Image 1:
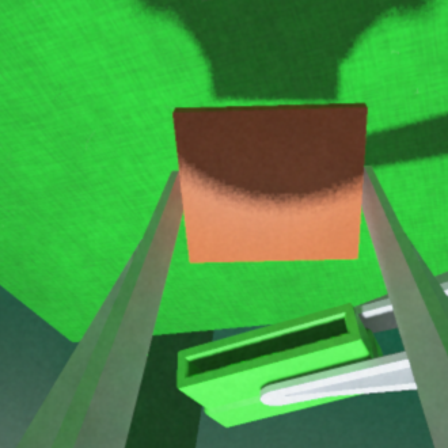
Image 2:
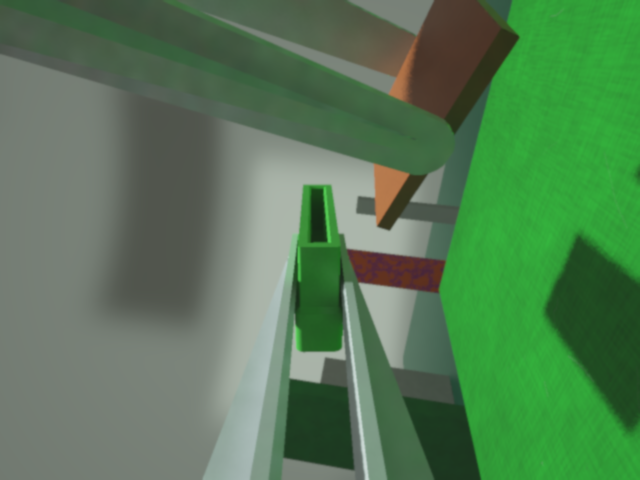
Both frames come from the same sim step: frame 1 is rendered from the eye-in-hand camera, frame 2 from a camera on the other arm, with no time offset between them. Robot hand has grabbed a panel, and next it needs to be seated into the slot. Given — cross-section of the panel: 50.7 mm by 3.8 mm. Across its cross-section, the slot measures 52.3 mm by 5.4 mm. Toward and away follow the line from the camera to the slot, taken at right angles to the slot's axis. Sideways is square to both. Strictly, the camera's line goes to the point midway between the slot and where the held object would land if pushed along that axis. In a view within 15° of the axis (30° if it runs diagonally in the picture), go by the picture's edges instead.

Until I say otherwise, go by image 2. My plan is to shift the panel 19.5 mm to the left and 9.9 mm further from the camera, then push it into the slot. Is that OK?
Not yet. Tilt the panel's back end 20° to the left and 20° further from the camera, pivoting on its leading end. Roll it 2° anticlockwise, as seen from its back end. Then make that move, and slide it straight in.
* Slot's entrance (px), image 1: (263, 346)
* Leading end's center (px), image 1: (273, 257)
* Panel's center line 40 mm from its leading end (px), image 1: (270, 137)
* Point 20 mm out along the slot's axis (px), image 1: (237, 318)
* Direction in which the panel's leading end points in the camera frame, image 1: [0.03, 0.89, 0.45]
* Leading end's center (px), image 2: (379, 172)
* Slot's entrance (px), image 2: (318, 209)
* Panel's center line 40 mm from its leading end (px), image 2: (454, 36)
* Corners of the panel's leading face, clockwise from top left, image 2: (371, 128), (381, 132), (389, 231), (376, 227)
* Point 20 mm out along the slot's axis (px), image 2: (317, 151)
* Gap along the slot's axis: 16.3 mm
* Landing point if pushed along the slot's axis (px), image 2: (375, 221)
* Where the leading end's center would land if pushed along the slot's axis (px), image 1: (290, 282)
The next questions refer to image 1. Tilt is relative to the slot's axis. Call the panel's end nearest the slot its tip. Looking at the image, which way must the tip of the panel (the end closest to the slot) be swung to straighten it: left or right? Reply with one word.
right
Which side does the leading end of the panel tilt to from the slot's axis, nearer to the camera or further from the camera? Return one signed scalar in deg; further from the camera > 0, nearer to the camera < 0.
-7
